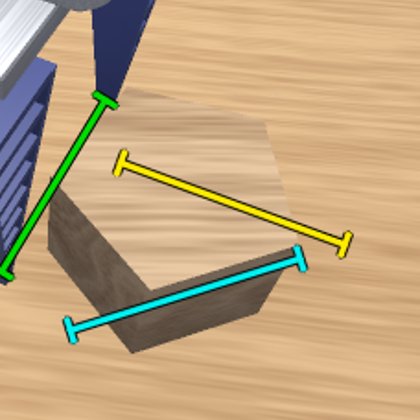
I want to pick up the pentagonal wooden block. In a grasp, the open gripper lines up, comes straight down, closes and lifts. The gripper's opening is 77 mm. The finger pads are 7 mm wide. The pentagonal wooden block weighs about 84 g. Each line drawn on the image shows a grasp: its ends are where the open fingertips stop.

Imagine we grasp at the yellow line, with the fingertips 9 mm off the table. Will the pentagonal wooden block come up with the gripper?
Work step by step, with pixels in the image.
Open fingertips: (120, 162) and (344, 244)
Way in: a finger hits the pentagonal wooden block at (117, 103).
Answer: No
